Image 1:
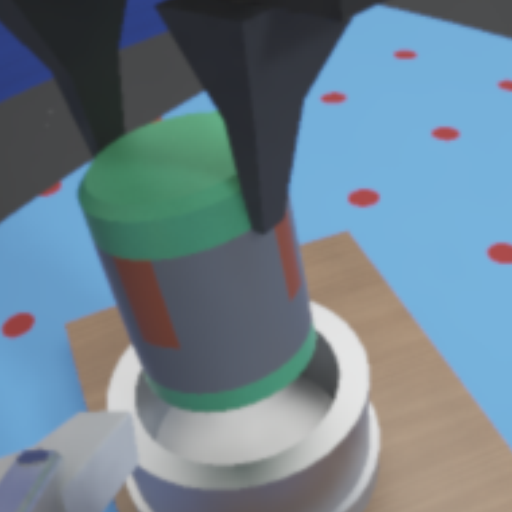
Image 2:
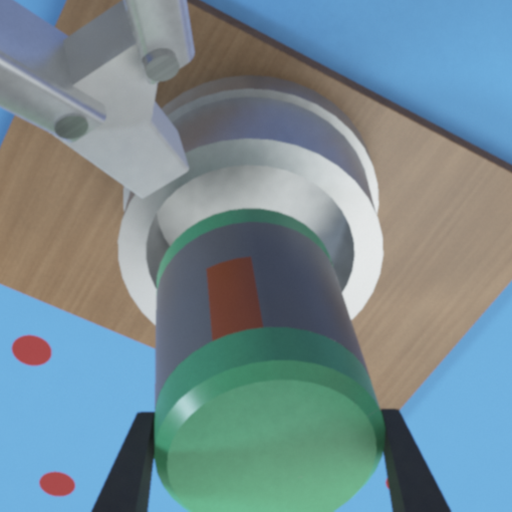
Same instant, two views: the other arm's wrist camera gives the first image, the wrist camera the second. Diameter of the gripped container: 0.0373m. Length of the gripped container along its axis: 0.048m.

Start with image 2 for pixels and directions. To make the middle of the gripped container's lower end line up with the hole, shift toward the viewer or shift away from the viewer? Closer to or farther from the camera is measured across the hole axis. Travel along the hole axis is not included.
Away

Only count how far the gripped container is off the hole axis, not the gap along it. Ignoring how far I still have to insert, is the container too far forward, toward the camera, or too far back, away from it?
It's too far forward.

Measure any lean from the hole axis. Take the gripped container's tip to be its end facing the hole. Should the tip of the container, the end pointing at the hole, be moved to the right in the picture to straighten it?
Yes

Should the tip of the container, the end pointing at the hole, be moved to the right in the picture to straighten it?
Yes

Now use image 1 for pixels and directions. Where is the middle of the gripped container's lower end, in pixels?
[231, 354]

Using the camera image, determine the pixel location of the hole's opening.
[235, 379]

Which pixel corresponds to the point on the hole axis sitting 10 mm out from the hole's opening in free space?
[229, 347]

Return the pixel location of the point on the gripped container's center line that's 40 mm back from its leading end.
[184, 193]

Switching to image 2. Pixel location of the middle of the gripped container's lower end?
[244, 278]

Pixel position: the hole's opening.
[250, 257]

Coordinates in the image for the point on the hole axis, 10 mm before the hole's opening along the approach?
[249, 284]

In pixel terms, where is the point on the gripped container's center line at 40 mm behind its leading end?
[266, 420]

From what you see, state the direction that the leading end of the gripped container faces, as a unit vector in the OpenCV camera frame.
[-0.09, -0.45, 0.89]

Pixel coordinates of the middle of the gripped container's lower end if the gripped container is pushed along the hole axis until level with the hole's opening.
[245, 254]

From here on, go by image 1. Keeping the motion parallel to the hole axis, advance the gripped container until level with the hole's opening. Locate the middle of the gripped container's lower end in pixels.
[237, 383]

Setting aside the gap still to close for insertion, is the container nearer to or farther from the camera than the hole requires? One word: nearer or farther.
nearer
